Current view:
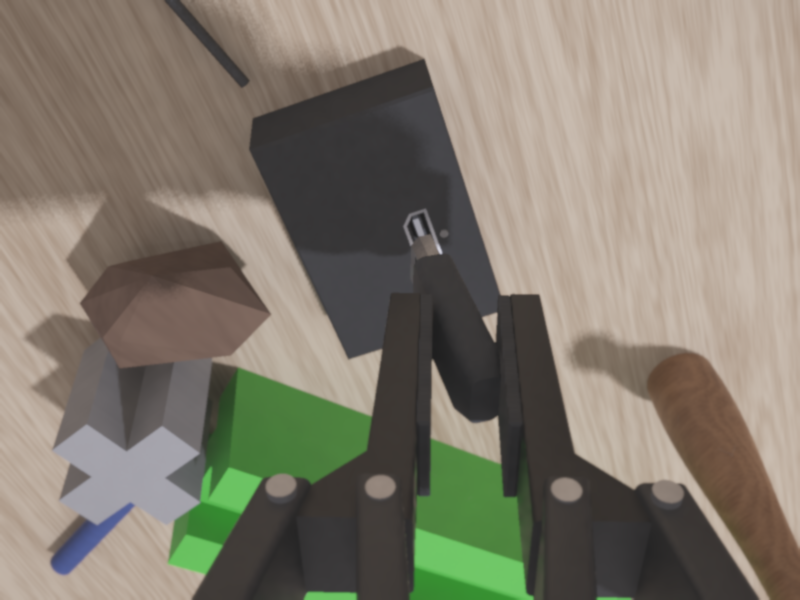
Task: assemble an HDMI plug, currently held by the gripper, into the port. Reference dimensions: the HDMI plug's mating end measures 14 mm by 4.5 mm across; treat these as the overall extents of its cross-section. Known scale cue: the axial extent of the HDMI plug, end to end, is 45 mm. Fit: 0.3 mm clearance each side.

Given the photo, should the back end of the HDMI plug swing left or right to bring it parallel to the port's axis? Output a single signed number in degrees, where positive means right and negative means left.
-9
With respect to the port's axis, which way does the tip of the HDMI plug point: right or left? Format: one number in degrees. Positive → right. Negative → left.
-9
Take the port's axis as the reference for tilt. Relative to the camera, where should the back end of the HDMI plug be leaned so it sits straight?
Toward the camera
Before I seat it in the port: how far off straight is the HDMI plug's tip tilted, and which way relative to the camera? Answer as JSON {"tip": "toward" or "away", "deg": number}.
{"tip": "toward", "deg": 8}
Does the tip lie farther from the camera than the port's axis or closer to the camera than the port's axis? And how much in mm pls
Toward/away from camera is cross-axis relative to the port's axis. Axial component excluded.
2.6 mm closer
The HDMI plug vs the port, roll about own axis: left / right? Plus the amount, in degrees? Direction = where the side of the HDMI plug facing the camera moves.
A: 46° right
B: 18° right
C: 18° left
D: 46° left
B
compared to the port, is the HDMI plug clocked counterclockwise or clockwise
clockwise
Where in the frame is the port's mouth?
x=422, y=239
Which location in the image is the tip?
x=419, y=259
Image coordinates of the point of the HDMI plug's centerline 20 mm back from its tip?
x=446, y=316
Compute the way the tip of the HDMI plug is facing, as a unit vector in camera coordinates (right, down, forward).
[-0.27, -0.63, 0.73]
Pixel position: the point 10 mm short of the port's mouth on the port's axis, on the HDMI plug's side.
x=427, y=262
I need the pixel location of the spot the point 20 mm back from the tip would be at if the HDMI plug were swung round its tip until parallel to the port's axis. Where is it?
x=430, y=310
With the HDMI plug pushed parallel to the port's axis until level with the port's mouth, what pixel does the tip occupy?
x=414, y=232
